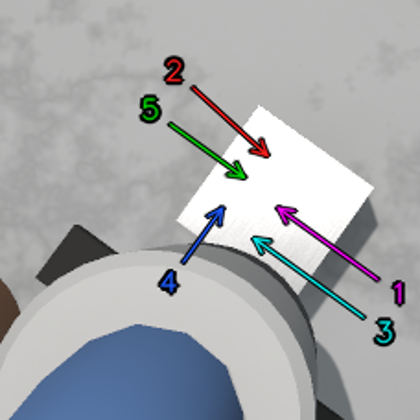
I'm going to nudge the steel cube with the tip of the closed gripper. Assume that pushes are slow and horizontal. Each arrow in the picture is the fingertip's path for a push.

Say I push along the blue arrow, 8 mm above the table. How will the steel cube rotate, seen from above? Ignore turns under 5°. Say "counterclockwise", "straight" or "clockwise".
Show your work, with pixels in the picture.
The push goes from (183, 262) to (222, 208).
In the picture, it goes mostly up.
The center of mass is at (279, 205).
The push's line passes left of the center of mass.
Pushing up, left of the center of mass, turns it clockwise.
Answer: clockwise
